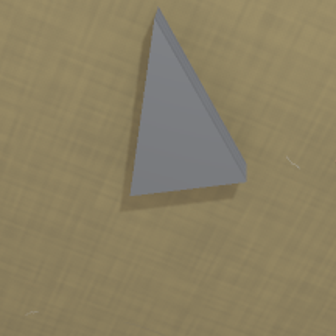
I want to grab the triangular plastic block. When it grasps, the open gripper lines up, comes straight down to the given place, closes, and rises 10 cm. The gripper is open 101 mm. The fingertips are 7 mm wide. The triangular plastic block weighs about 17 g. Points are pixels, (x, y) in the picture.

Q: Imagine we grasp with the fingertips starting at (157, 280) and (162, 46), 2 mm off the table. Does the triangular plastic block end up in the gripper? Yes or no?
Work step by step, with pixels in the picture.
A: Way in: a finger hits the triangular plastic block at (149, 53).
Answer: No
